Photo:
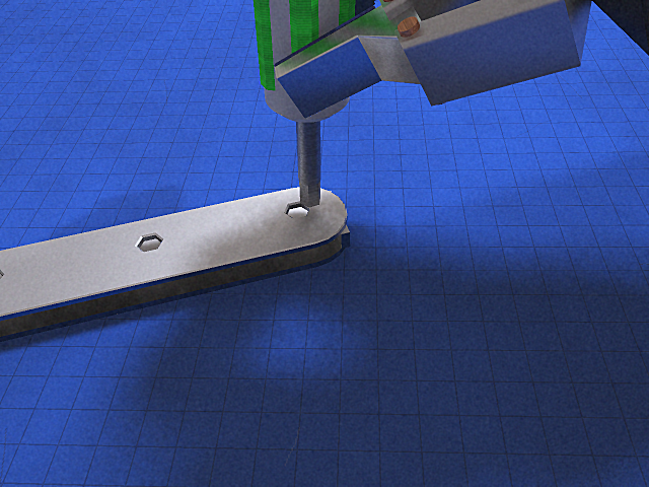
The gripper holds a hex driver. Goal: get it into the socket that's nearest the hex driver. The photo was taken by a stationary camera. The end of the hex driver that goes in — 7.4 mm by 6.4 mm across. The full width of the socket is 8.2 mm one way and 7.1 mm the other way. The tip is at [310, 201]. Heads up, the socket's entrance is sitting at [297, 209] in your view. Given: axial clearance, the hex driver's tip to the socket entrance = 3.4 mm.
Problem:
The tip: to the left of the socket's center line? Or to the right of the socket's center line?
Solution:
Right

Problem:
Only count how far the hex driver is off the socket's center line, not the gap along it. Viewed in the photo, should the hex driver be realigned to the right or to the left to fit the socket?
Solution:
Left

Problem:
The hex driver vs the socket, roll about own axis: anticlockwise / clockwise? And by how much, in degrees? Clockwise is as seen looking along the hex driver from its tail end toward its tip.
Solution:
8 degrees anticlockwise

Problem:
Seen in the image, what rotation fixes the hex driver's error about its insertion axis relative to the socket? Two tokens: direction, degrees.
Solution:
clockwise 8

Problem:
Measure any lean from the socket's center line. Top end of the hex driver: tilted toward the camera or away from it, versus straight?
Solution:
Toward

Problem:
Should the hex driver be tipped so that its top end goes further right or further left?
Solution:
left

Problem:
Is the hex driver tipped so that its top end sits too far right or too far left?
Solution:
right
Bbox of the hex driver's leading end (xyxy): [301, 195, 319, 207]
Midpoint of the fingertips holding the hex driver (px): [283, 58]
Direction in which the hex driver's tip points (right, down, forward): [0.01, 0.70, 0.71]
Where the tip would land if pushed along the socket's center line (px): [311, 209]
